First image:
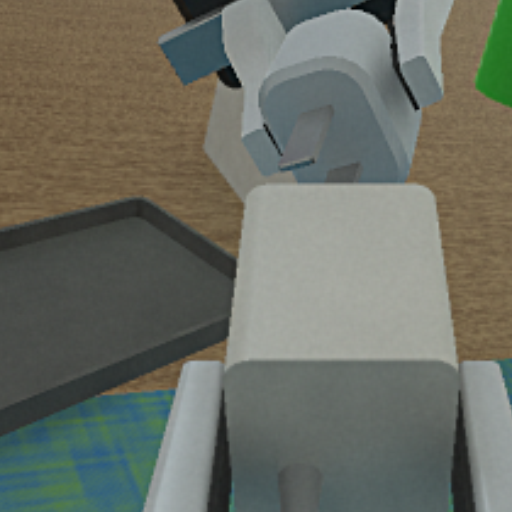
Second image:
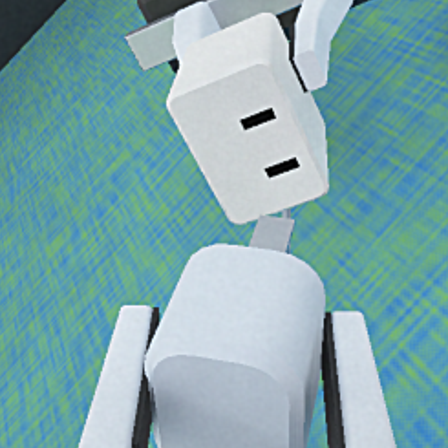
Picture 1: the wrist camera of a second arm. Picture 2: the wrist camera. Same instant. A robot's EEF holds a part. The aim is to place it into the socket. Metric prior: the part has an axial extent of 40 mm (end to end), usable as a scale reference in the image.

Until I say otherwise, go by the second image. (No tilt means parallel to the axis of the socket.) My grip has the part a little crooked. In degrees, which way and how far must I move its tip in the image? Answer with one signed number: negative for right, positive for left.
9.4°
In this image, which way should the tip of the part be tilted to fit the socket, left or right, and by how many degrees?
Left, 9.4 degrees
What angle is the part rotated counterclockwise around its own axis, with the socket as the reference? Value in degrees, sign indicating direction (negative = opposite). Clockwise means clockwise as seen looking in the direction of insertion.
-24.1
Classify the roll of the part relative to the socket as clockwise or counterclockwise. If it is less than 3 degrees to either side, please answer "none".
Clockwise
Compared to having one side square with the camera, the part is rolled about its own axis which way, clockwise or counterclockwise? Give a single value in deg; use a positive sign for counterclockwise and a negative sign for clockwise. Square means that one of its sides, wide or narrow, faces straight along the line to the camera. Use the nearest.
13.2
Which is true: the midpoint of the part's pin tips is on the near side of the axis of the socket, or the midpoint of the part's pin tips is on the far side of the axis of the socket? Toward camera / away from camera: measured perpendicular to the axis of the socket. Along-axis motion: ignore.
Far side
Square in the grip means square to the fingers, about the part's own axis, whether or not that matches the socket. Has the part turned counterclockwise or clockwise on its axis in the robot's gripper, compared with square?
Counterclockwise
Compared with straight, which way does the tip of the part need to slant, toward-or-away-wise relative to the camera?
Away from the camera
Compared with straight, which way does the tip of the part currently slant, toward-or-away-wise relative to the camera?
Toward the camera
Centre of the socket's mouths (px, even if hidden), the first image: (307, 290)
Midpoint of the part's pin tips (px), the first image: (312, 196)
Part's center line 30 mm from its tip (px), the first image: (344, 105)
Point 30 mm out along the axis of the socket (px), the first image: (311, 165)
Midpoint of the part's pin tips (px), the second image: (277, 246)
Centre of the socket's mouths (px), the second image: (270, 143)
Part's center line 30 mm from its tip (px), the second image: (238, 373)
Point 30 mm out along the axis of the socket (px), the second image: (264, 220)
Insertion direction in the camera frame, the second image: [0.08, -0.47, 0.88]
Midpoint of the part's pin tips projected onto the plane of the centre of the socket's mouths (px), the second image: (281, 167)
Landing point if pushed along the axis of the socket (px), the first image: (308, 322)
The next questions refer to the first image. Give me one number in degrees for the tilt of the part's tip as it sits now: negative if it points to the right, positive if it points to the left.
+10.8°
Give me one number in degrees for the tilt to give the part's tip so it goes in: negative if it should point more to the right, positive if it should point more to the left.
-10.8°
